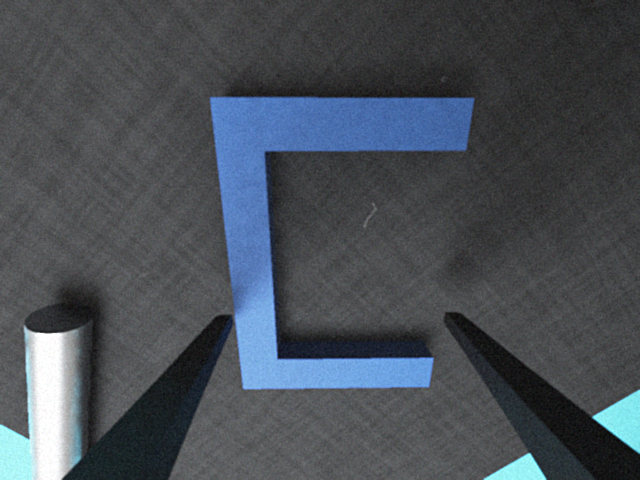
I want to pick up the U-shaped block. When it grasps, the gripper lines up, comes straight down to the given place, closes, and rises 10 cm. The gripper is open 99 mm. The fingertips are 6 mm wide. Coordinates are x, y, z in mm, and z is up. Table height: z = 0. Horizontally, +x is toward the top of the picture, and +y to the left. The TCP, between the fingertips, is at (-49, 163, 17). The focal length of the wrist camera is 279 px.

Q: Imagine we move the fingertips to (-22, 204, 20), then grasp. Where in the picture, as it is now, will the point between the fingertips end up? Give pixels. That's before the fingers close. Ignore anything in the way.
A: (245, 269)

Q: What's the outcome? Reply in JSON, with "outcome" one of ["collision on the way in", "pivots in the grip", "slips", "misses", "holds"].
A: {"outcome": "misses"}

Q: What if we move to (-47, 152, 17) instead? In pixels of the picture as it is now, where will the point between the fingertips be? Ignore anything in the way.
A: (361, 314)
